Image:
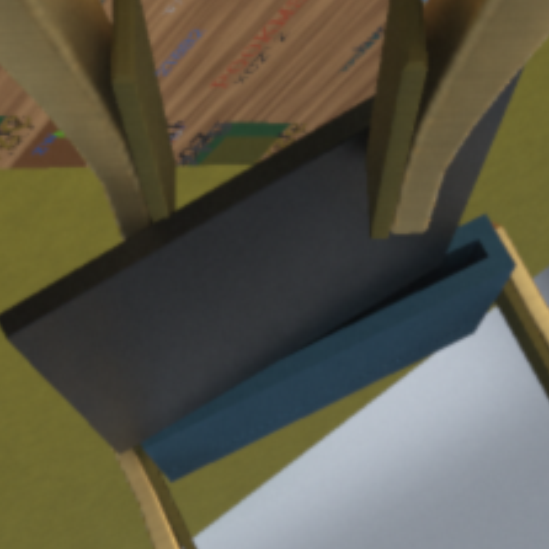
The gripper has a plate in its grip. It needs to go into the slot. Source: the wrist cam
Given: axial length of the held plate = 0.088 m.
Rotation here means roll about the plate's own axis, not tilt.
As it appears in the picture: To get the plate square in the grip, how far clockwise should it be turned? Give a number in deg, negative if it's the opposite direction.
30
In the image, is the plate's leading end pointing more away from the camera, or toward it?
away
